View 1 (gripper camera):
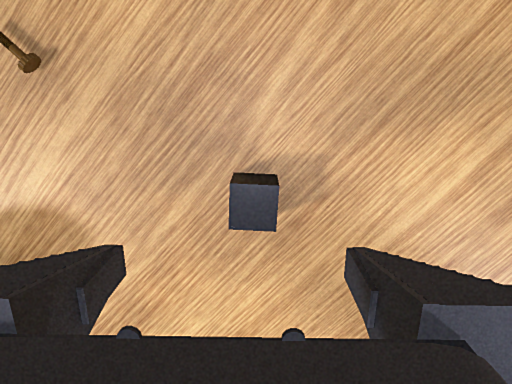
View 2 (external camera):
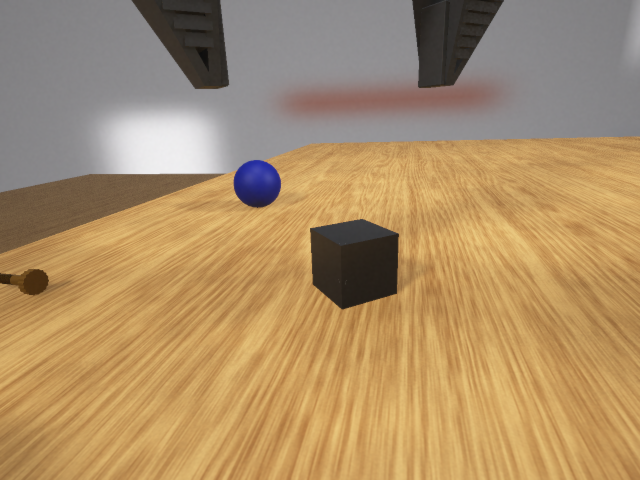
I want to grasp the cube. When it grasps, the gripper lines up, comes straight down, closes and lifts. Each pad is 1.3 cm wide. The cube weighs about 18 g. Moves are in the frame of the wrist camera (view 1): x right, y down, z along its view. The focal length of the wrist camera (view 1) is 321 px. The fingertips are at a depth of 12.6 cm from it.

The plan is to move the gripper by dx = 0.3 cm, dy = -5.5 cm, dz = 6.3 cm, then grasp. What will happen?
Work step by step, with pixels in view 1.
Open fingertips: (174, 144) and (320, 145)
Their height above the table: 0.8 cm
Way in: clear.
Between the pads: nothing. They close 1.2 cm to the side of it.
Answer: The fingers miss it, and close on air.

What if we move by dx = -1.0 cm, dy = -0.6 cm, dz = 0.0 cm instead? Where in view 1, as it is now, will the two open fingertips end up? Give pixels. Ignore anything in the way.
(99, 244) and (318, 246)

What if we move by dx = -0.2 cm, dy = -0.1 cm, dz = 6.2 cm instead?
(164, 235) and (311, 236)

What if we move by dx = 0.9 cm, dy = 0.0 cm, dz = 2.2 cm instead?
(163, 249) and (349, 251)
